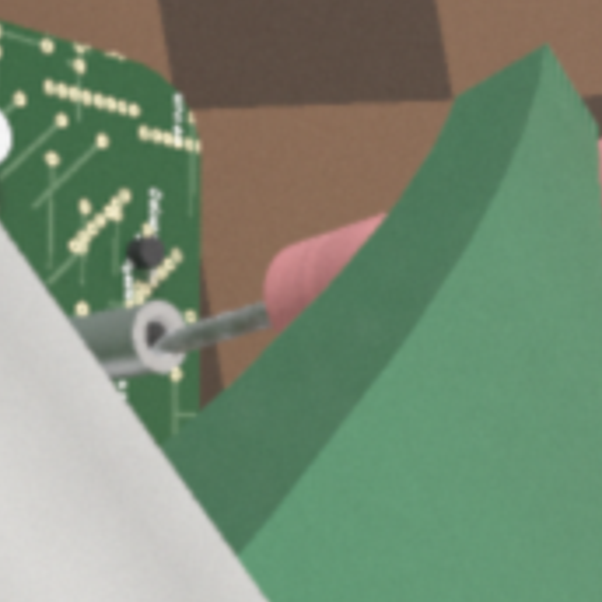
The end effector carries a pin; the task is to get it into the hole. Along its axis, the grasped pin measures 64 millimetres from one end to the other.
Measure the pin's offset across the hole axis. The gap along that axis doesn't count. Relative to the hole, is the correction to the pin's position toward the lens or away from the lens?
Away from the lens

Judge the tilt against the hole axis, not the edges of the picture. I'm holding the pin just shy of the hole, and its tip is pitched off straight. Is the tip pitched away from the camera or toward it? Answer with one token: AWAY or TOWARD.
AWAY

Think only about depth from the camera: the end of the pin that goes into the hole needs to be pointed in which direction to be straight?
Toward the camera

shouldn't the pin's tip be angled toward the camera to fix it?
yes

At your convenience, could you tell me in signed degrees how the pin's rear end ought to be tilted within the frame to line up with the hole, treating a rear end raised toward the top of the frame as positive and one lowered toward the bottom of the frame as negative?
-4.5°

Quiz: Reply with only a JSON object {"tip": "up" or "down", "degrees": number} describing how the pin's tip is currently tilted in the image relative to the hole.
{"tip": "down", "degrees": 4.5}

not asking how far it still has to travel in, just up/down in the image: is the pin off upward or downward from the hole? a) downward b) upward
a

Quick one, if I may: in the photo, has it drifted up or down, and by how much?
Down, 1 mm
